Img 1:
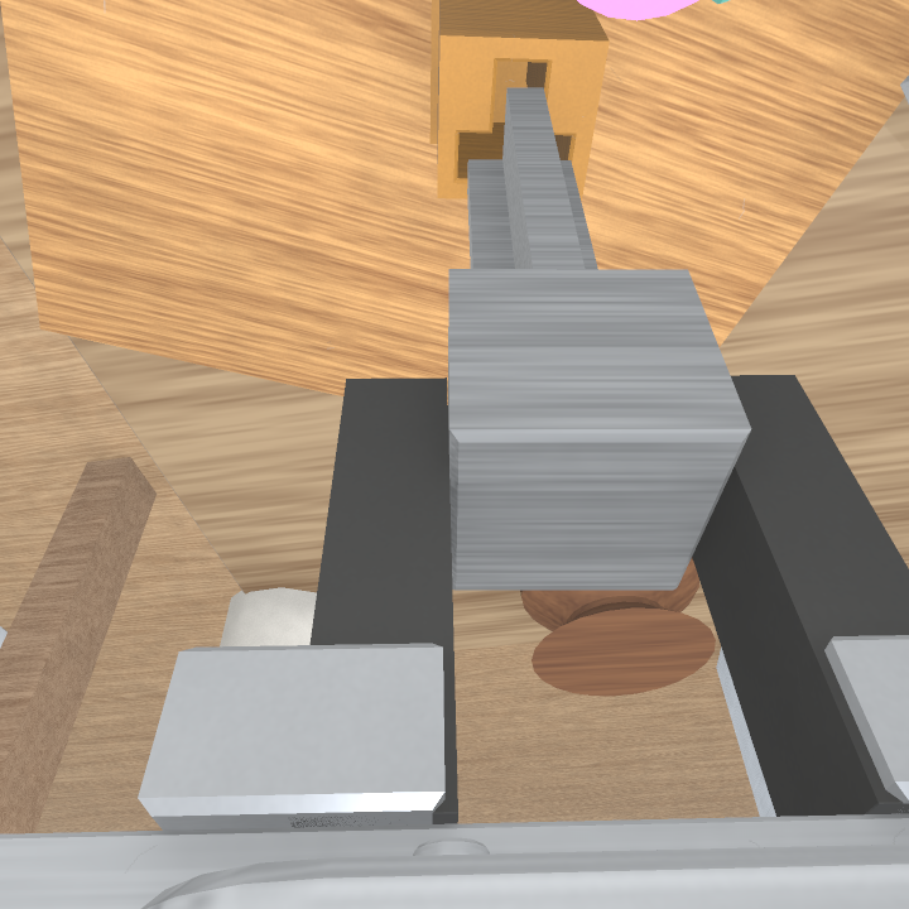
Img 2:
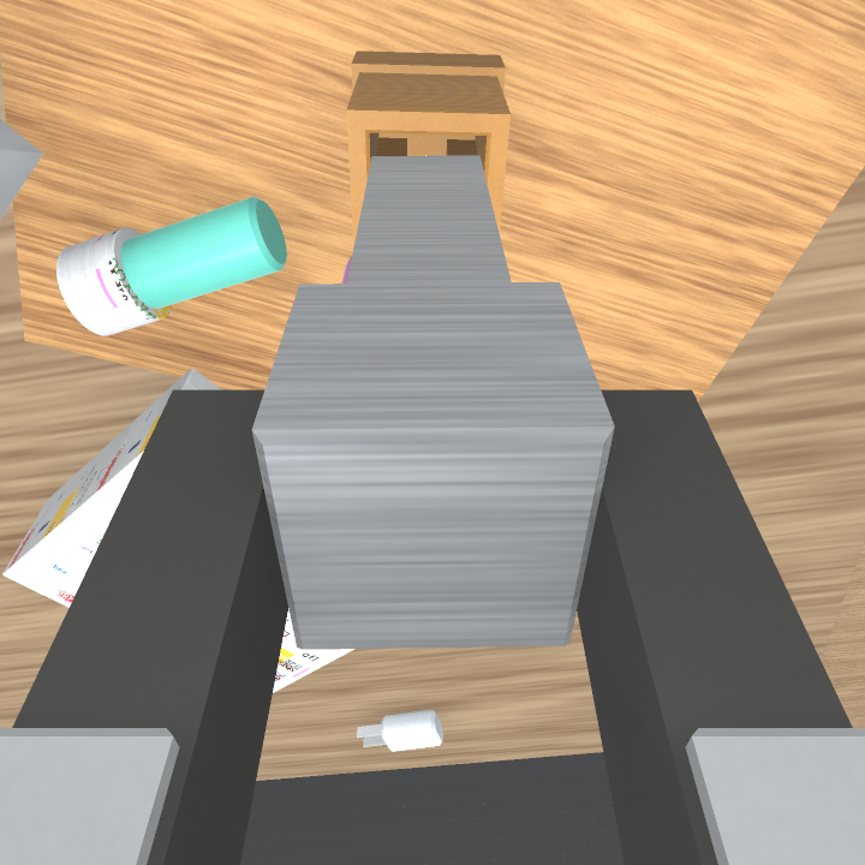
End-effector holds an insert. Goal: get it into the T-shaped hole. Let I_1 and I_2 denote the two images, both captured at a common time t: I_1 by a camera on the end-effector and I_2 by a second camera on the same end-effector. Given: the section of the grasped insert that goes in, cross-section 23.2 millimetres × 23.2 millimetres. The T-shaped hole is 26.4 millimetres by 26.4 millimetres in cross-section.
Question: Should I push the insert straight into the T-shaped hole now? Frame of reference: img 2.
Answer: Yes. It's lined up and straight, so guide it straight in.
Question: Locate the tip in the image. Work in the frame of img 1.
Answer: [520, 143]
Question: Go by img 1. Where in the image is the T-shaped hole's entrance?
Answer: [516, 125]
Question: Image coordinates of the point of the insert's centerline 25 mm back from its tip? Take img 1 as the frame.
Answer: [529, 200]
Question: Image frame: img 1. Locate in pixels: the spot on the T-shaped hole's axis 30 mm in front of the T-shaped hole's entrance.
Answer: [528, 185]
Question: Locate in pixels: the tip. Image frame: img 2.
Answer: [426, 209]
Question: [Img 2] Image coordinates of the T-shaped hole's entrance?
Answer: [427, 194]
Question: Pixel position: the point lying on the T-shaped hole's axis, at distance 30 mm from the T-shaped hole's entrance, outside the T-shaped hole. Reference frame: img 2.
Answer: [427, 248]
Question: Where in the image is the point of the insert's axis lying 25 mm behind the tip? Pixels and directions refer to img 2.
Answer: [427, 253]
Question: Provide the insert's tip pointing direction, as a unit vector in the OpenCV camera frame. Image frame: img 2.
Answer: [-0.01, -0.61, 0.79]
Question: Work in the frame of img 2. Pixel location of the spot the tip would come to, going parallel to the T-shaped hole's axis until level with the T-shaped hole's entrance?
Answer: [426, 194]
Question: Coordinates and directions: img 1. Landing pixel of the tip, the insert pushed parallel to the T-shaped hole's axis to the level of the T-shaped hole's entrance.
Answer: [517, 125]
